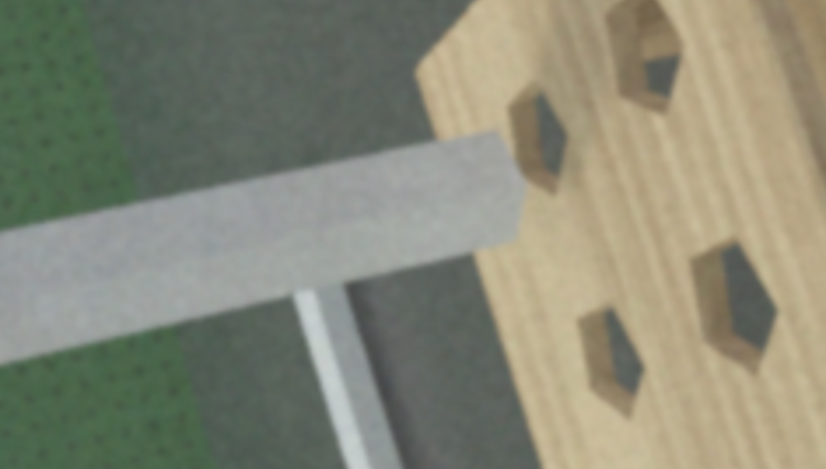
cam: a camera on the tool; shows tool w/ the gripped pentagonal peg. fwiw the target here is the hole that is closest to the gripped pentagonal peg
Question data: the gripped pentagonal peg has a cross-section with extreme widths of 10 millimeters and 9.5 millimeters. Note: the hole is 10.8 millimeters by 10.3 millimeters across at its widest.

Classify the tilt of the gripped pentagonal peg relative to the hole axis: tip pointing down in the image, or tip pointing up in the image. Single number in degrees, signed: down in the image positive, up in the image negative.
0
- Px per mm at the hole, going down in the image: 11.2
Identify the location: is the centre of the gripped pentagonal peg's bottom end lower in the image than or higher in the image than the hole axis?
Lower
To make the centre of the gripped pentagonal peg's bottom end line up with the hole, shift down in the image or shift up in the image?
Up
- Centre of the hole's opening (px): (536, 138)
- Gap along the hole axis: 5.1 mm
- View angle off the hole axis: 62°
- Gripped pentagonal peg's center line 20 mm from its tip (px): (288, 232)
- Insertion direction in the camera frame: [0.92, -0.22, 0.33]
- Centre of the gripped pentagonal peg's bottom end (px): (498, 185)
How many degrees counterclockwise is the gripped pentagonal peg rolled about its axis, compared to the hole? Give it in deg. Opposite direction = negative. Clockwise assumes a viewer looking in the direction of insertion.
0
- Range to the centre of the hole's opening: 13.9 cm
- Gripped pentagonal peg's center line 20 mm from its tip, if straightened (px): (288, 232)
